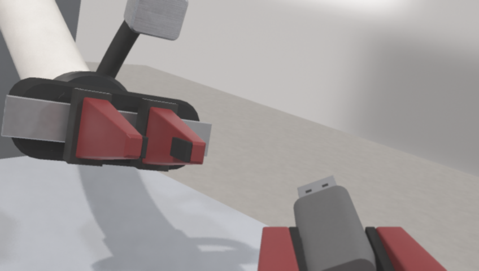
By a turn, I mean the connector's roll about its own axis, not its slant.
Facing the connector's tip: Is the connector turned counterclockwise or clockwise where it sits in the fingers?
clockwise
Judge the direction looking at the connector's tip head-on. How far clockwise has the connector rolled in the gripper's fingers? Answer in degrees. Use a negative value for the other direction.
22
